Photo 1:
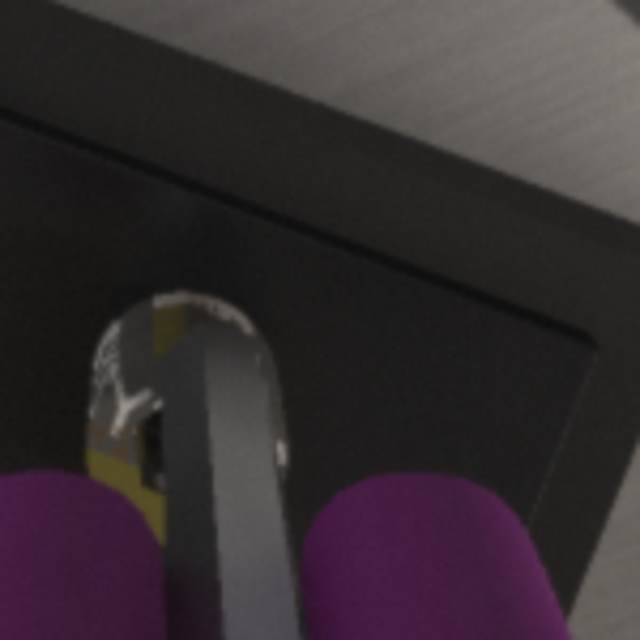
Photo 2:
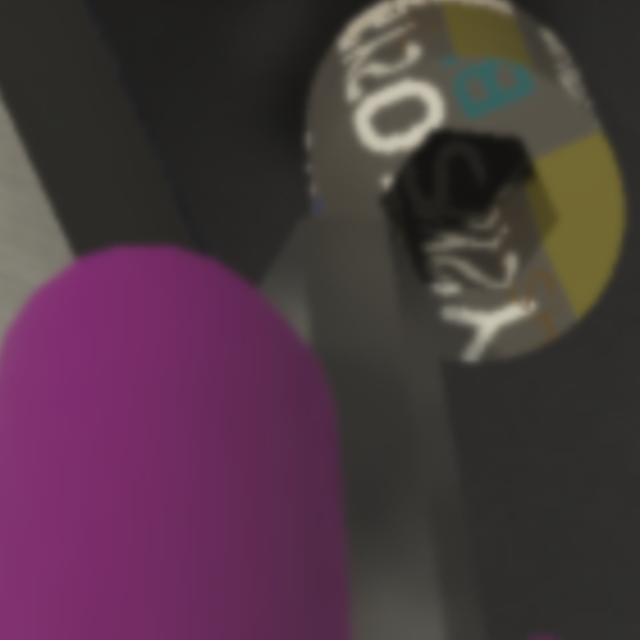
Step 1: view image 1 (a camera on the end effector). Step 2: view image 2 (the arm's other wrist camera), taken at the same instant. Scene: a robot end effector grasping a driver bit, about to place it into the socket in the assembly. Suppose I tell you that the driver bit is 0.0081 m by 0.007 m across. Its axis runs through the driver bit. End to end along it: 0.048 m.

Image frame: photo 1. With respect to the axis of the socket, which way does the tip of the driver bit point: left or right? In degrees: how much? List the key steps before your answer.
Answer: Tip at (214, 370)
30 mm back along its center line: (236, 613)
If it were straight, that would be at (234, 621)
The difference has a component of 2.0 px right
At about 18.33 px/mm, that's 2.0 / 18.33 = 0.1 mm
Its tail end leans asin(0.1 / 30) = 0° that way
Answer: 0 degrees

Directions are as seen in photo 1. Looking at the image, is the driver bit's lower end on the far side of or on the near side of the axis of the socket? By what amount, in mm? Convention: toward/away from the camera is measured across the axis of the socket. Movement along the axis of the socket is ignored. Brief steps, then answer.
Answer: Photo 1: tip at (214, 370), socket at (187, 450)
Photo 2: tip at (342, 285), socket at (468, 209)
Let g be the gap along the axis, d the offset away from photo 1's camera, and s the offset to the right in photo 1
s ≈ 2.4 mm
In photo 1 it looks -5.3 mm out along the axis: 0.46 g + 0.89 d - 0.02 s = -5.3
In photo 2 it looks 2.0 mm out along the axis: 0.38 g - 0.51 d - 0.77 s = 2.0
Solving: g = 1.3 mm, d = -6.6 mm
Answer: 6.6 mm to the near side

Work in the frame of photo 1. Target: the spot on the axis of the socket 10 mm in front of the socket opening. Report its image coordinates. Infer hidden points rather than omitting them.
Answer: (189, 525)

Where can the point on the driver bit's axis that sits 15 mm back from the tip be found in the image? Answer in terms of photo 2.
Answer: (357, 441)

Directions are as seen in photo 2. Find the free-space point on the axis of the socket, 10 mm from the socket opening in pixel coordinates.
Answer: (491, 299)

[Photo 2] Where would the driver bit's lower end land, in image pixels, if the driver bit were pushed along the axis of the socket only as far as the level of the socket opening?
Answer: (341, 274)

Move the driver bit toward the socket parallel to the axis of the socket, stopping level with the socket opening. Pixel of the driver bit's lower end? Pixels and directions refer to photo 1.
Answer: (214, 362)
